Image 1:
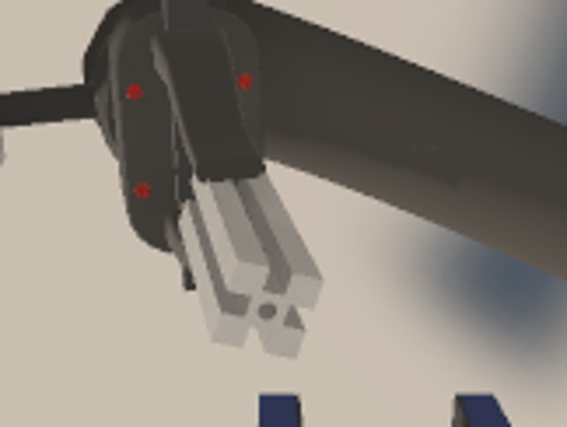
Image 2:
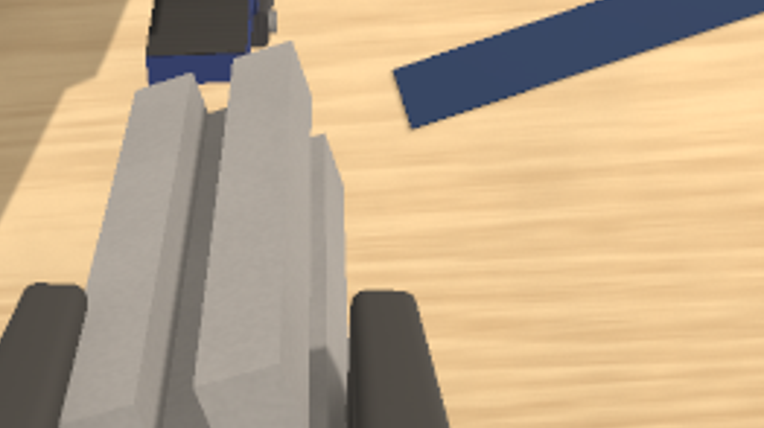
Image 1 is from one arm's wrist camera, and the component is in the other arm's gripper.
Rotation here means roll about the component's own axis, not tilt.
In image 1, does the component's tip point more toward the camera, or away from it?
toward
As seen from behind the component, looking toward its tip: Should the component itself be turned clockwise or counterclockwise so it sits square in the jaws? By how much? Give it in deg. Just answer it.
20° clockwise
